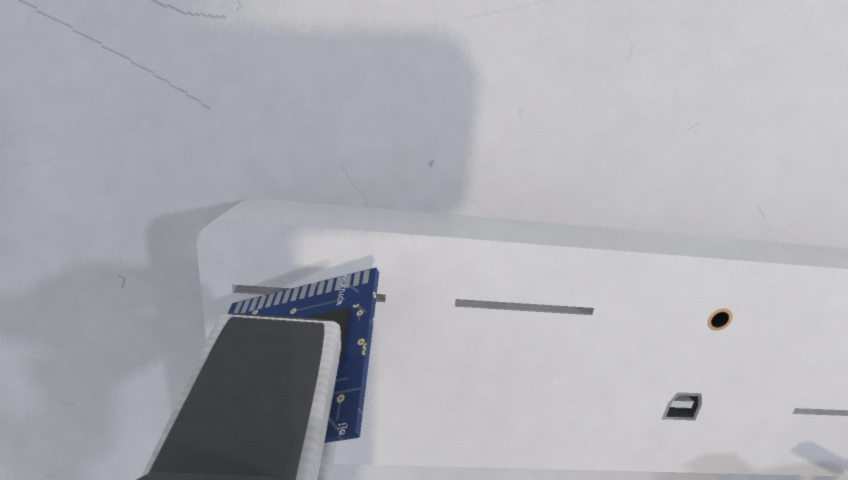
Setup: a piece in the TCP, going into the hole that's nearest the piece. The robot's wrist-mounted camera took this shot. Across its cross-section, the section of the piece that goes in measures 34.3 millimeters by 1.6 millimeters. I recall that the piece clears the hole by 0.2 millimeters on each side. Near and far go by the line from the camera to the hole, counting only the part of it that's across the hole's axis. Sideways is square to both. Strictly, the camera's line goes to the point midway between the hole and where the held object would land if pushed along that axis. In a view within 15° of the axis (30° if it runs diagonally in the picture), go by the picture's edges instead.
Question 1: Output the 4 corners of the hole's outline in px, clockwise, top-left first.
(231, 284), (385, 294), (385, 302), (232, 292)
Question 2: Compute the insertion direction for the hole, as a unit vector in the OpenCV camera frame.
[-0.06, -0.35, 0.93]
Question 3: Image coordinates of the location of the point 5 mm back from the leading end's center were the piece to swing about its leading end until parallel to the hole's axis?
(297, 299)
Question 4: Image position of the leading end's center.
(303, 287)
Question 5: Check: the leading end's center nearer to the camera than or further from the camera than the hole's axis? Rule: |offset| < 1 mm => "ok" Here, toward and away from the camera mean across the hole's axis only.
Nearer
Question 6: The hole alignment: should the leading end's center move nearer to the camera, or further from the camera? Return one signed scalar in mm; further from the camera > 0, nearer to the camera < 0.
4.6
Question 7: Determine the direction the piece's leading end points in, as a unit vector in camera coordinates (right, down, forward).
[0.00, -0.67, 0.74]
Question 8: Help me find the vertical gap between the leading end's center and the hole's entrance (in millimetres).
6.9 mm
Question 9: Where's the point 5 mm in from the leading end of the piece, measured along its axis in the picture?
(297, 306)
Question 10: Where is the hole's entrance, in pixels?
(310, 293)
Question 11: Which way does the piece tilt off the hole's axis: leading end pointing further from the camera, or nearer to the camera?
Nearer
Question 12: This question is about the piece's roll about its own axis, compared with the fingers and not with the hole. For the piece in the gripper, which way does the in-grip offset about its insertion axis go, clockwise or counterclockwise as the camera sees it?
counterclockwise
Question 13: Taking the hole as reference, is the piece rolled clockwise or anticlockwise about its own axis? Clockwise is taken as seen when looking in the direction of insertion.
Anticlockwise
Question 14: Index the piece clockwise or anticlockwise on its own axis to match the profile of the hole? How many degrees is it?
Clockwise, 26 deg
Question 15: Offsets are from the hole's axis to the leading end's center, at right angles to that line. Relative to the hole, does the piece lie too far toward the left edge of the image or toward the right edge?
It lies too far toward the left edge.
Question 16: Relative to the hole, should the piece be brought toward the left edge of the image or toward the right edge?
It should be brought toward the right edge.
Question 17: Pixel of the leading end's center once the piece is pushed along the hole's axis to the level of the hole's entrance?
(310, 274)
